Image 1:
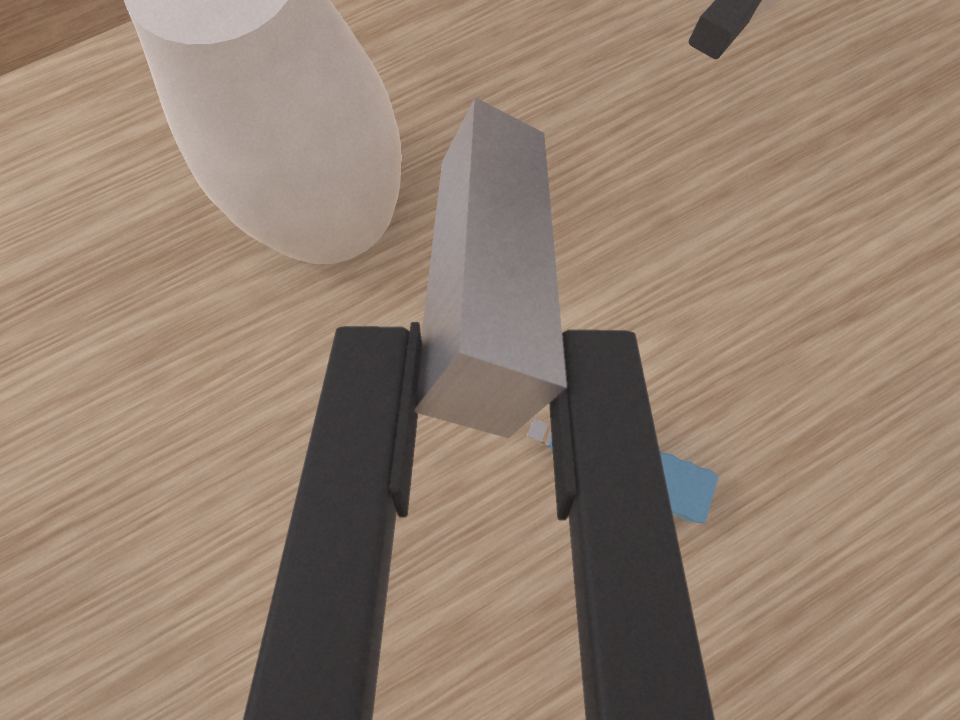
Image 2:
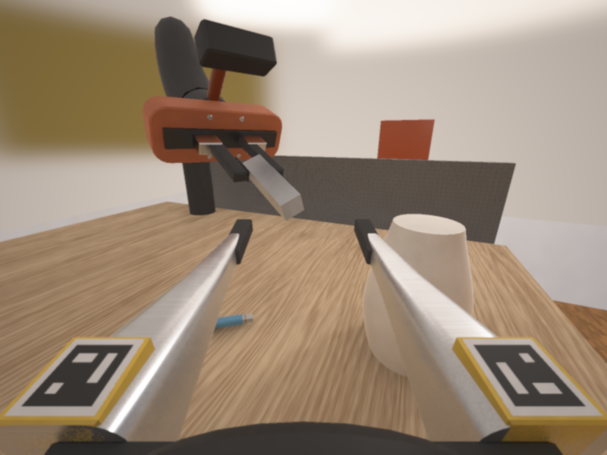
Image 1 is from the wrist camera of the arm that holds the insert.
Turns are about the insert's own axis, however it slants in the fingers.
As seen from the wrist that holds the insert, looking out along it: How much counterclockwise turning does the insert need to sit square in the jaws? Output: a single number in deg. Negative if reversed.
27
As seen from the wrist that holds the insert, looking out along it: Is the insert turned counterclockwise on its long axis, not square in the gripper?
no
